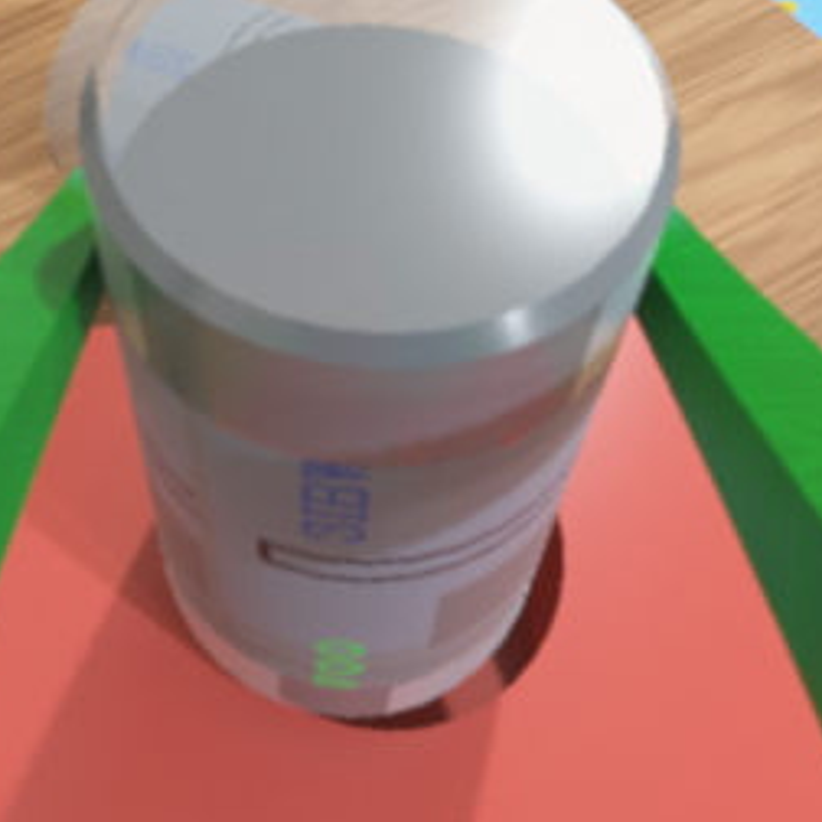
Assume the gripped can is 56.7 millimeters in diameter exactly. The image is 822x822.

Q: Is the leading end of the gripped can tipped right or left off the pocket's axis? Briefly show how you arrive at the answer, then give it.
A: Leading end at [348, 518]
50 mm back along its center line: [360, 351]
If it were straight, that would be at [384, 339]
The difference has a component of 20.4 px left
At about 8.11 px/mm, that's 20.4 / 8.11 = 2.5 mm
Its tail end leans asin(2.5 / 50) = 3° that way, so its leading end points right
=> Right
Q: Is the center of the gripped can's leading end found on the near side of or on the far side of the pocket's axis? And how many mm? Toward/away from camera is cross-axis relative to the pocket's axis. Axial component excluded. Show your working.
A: Leading end at [348, 518], pocket at [381, 529]
Gap along the axis ≈ 4.2 mm
Pushed straight in, it lands at [345, 530]
Its miss has a component of 10.2 px to the near side
Scale that way ≈ 6.17 px/mm
Offset = 10.2 / 6.17 = 1.7 mm
=> Near side, 1.7 mm
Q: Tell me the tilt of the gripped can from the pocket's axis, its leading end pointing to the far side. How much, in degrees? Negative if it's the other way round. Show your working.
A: Leading end at [348, 518]
50 mm back along its center line: [360, 351]
If it were straight, that would be at [384, 339]
The difference has a component of 17.2 px to the near side
At about 6.93 px/mm, that's 17.2 / 6.93 = 2.5 mm
Its tail end leans asin(2.5 / 50) = 3° that way, so its leading end points to the far side
=> 3
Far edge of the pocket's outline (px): [414, 373]
